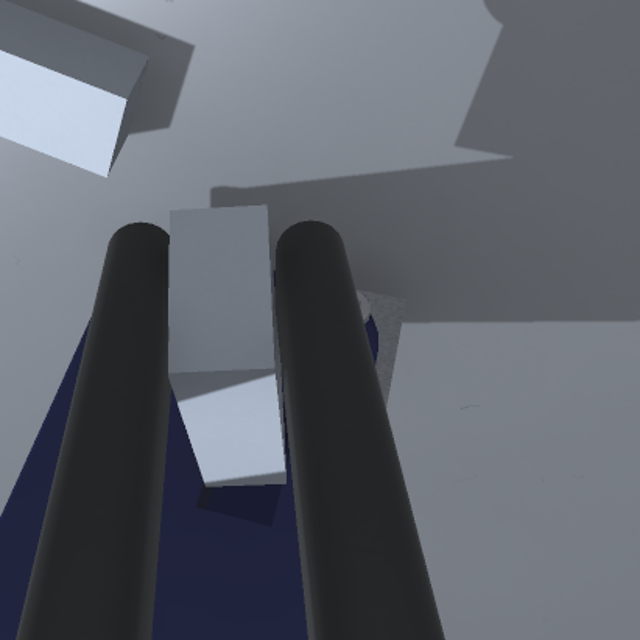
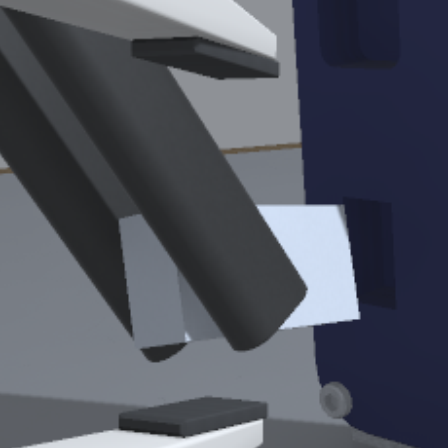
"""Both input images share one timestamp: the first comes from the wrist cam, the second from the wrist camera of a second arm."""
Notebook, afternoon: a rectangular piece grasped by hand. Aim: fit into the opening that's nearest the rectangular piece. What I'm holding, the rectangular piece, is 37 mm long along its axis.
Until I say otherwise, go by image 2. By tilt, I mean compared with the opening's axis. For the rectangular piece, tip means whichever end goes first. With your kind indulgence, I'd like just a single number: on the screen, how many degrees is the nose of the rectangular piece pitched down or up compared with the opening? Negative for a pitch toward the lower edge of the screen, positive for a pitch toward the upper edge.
-10°
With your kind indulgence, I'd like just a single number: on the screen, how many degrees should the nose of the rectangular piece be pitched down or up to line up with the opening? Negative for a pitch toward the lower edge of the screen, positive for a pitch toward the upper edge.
+10°
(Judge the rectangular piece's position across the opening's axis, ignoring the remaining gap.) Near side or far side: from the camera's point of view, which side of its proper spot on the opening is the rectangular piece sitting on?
Near side
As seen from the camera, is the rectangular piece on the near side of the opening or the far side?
near
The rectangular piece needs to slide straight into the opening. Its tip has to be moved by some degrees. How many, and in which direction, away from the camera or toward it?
6 degrees, toward the camera.
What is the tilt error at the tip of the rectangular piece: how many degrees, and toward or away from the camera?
6° away from the camera
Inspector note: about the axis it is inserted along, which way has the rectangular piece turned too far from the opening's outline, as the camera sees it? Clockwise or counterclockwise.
counterclockwise
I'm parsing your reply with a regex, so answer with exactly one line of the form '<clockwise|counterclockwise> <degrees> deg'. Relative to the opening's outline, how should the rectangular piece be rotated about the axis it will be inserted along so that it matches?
clockwise 16 deg
